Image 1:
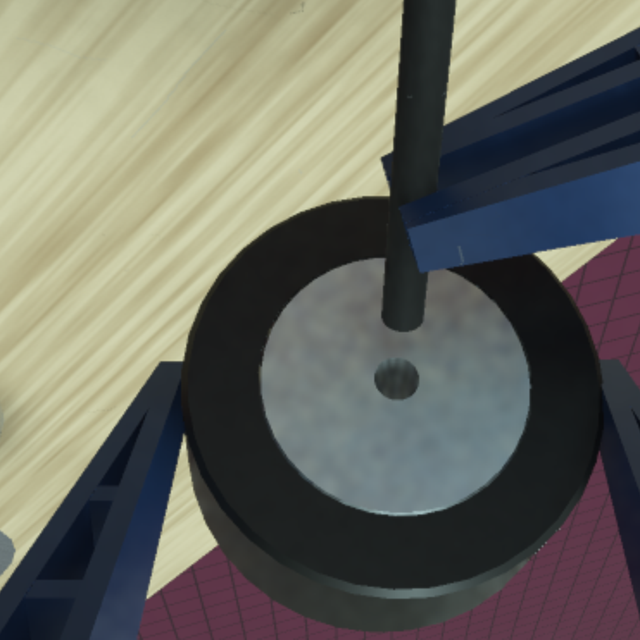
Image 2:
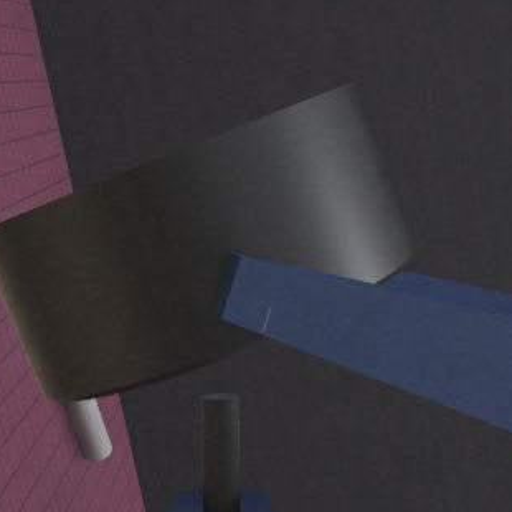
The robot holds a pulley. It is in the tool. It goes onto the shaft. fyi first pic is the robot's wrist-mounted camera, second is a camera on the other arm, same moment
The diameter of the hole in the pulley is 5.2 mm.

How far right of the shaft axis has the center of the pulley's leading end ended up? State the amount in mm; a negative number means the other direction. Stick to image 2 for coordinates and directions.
1.1

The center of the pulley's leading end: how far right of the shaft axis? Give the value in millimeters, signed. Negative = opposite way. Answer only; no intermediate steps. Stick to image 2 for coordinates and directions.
1.1

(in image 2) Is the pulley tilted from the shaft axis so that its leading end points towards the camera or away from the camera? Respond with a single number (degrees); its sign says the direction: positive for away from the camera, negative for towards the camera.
1.7

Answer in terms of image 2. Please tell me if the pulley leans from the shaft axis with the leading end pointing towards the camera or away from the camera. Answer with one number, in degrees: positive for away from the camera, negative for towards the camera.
1.7

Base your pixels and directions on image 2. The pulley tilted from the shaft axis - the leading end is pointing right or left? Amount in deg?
right, 20.4 degrees

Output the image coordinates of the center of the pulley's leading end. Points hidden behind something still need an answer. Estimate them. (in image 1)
[396, 378]

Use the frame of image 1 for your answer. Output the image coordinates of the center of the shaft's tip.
[402, 316]

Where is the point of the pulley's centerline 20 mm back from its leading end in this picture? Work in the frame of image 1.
[378, 433]

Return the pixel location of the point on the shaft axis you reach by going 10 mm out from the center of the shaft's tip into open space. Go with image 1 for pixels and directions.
[397, 377]

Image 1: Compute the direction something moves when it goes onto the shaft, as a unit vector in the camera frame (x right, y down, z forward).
[0.05, -0.74, -0.67]

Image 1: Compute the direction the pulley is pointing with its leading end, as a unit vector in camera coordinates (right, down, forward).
[0.10, -0.46, -0.88]

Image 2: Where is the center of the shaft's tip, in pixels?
[220, 396]

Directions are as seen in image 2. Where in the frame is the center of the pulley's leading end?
[227, 324]

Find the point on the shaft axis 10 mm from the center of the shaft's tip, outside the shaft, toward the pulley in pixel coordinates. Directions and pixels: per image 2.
[218, 316]

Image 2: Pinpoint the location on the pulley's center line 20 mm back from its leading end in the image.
[167, 170]

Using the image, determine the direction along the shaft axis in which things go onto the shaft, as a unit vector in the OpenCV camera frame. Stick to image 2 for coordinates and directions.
[0.02, 0.99, 0.17]

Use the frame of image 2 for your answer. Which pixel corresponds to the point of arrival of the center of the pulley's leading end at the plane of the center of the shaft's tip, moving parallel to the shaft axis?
[228, 395]

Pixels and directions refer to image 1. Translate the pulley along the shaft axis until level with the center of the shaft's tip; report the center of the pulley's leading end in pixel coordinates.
[401, 324]
